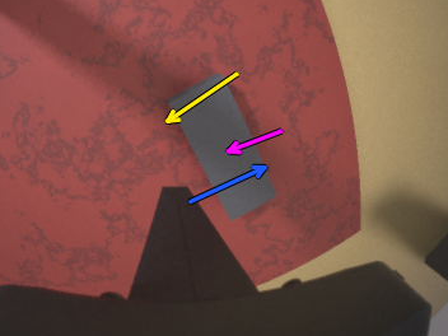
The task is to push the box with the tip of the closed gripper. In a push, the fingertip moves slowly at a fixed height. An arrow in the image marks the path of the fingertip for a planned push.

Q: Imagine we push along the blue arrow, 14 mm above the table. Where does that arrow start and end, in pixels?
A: From (190, 201) to (264, 167)

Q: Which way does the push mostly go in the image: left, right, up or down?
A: right

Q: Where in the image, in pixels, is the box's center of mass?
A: (224, 150)

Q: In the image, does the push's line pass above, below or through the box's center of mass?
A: Below it

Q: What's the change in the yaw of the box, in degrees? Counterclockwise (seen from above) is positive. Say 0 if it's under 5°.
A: 43
